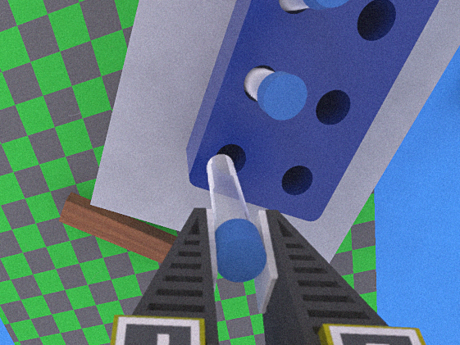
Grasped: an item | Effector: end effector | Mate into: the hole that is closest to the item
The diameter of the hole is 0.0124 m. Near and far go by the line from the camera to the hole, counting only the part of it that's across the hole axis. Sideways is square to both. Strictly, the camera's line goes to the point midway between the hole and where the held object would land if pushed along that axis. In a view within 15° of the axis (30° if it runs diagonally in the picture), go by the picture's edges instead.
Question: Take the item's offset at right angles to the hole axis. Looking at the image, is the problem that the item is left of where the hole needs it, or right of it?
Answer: It's left of it.

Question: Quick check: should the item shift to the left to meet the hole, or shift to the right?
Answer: It should shift to the right.

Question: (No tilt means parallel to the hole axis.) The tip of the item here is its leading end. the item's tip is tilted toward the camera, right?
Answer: yes

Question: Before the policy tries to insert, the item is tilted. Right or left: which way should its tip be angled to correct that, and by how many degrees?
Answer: Left, 2 degrees

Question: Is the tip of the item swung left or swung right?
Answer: It's swung right.

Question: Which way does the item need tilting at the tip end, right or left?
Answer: Left
